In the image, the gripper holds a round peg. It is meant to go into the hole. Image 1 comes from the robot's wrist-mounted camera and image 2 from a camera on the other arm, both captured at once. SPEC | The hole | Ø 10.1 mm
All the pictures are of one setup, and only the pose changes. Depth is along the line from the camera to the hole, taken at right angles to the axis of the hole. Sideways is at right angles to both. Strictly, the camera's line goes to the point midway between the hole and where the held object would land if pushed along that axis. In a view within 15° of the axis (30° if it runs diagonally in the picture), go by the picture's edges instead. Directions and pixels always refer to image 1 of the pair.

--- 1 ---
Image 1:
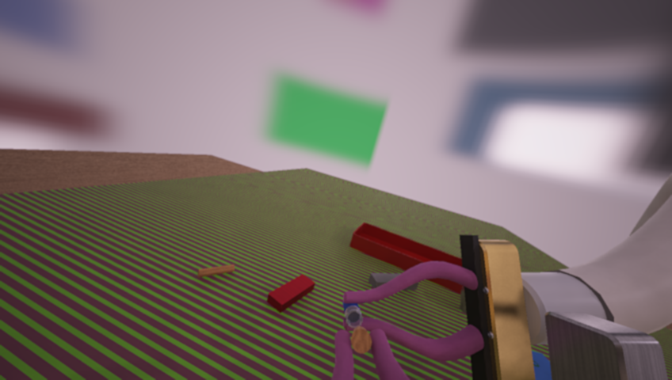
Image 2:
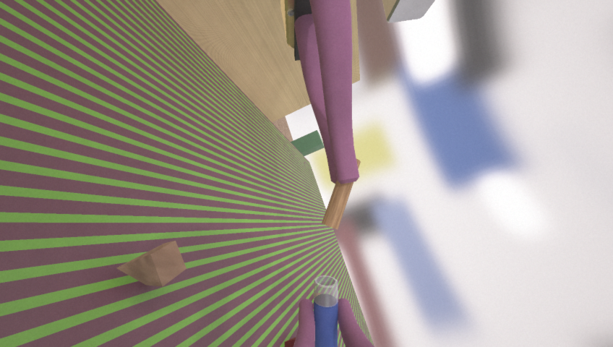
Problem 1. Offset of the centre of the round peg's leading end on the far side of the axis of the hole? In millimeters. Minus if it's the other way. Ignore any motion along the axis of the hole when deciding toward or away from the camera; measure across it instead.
-1.4
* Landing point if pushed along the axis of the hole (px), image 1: (354, 316)

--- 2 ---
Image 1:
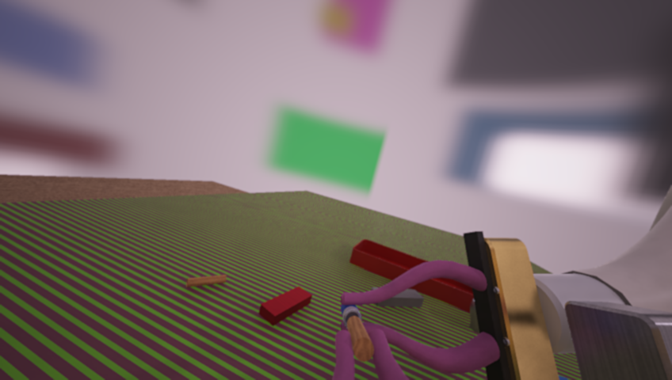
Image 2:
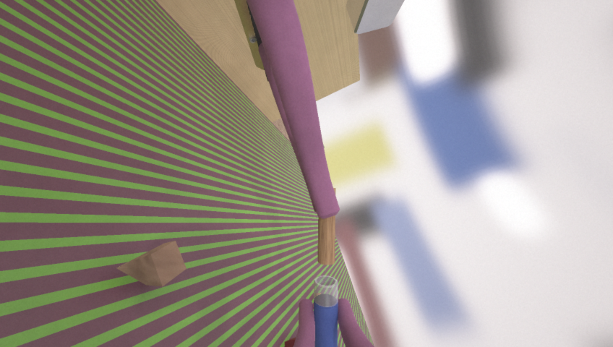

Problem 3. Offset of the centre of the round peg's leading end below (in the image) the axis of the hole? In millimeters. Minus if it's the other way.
0.0
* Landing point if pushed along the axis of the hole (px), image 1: (352, 320)

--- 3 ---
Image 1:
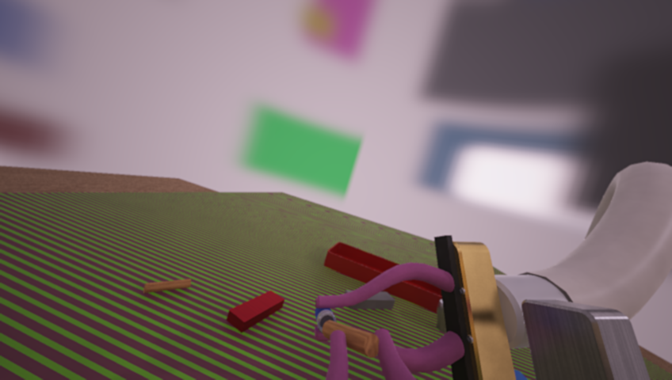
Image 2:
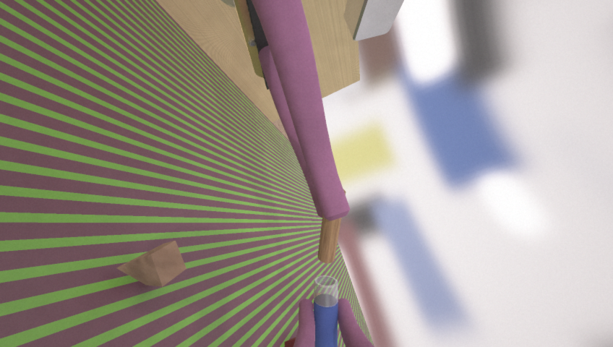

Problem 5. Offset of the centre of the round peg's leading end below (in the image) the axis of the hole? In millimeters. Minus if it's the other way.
0.0
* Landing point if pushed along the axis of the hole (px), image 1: (326, 323)

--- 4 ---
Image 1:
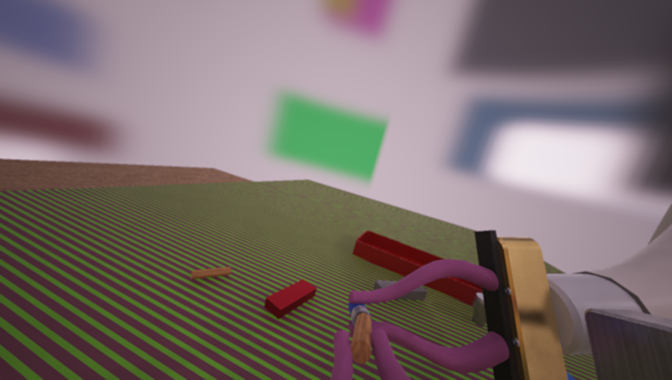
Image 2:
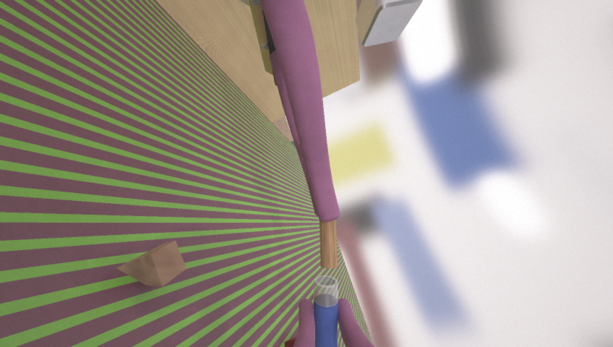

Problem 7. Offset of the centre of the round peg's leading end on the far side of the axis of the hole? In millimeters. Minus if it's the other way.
-1.6
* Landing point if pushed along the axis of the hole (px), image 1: (362, 317)

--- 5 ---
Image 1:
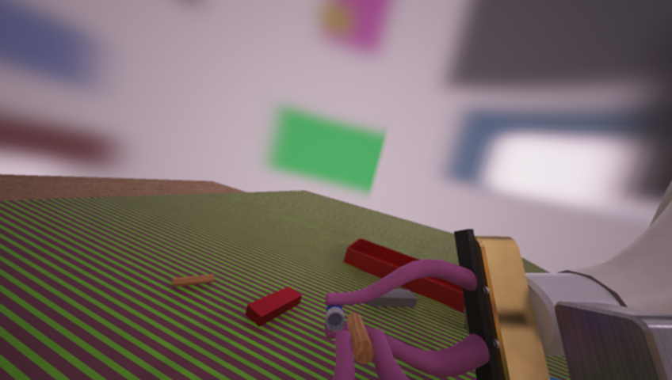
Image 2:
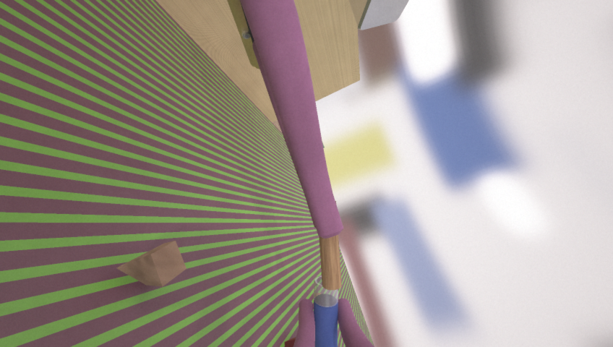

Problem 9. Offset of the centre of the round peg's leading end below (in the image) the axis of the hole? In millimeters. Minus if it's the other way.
-1.2
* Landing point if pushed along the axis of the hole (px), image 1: (353, 319)

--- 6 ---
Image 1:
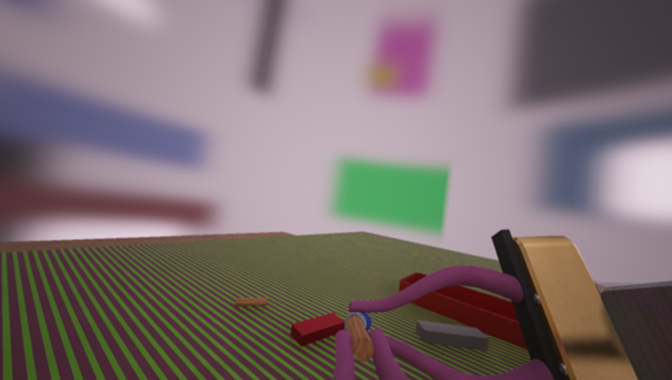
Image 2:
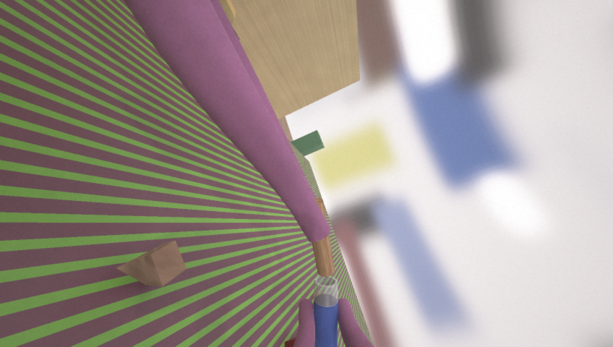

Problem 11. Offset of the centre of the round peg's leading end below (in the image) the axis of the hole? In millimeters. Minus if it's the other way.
0.3
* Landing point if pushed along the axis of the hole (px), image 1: (356, 324)
